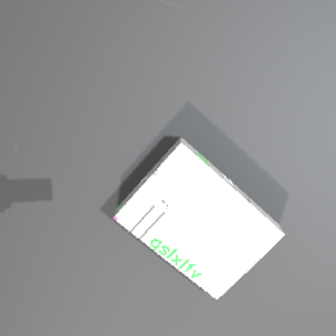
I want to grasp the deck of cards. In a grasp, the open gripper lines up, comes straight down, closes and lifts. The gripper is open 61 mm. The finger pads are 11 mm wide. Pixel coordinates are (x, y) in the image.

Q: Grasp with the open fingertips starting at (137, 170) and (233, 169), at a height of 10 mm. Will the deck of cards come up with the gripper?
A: No.
